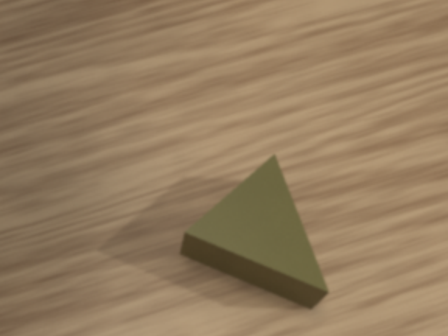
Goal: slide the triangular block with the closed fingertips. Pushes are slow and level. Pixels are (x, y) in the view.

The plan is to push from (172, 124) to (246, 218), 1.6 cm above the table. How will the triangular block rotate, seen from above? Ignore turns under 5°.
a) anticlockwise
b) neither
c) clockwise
b
